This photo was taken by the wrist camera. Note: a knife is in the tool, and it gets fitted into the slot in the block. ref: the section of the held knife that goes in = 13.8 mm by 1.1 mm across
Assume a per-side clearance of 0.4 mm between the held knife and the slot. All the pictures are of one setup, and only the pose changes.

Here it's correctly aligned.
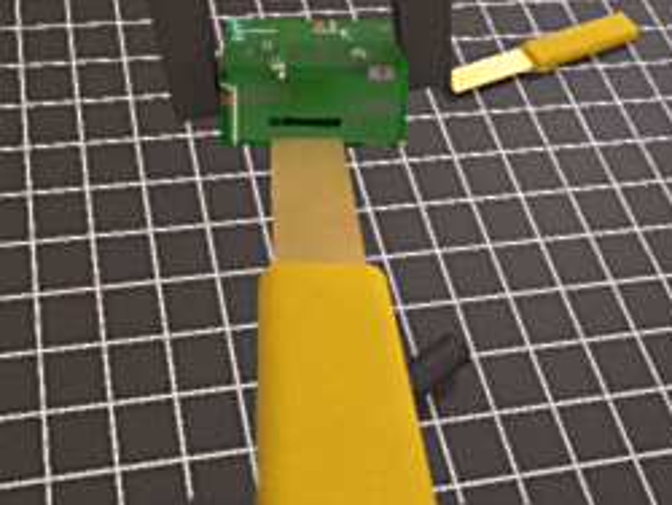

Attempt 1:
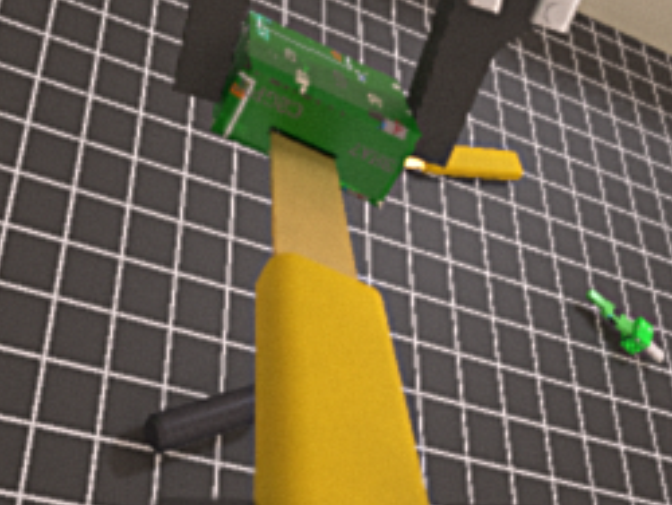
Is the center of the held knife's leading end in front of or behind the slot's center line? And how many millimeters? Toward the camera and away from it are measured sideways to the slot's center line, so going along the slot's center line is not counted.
0 mm

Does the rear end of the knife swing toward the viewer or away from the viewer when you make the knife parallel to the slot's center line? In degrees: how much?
0 degrees

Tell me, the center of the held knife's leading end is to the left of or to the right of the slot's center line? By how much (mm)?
0 mm

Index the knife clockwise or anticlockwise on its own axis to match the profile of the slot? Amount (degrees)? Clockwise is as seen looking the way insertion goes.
0 degrees

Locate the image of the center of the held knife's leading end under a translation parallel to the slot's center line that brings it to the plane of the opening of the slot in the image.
[301, 144]

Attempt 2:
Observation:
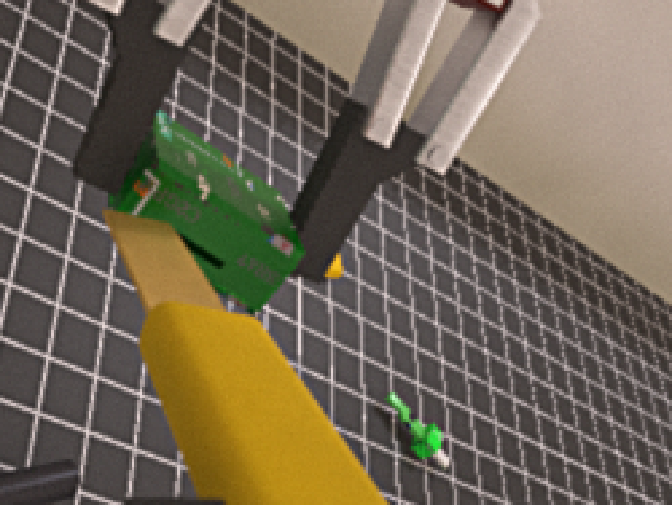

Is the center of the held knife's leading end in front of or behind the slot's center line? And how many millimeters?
in front, 10 mm

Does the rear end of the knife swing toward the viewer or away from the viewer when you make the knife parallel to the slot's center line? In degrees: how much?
away, 4 degrees

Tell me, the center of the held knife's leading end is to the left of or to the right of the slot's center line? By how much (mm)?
left, 11 mm

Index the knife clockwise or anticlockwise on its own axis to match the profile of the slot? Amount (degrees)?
clockwise, 18 degrees

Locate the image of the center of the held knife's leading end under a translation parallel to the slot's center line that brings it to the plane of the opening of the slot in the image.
[135, 210]
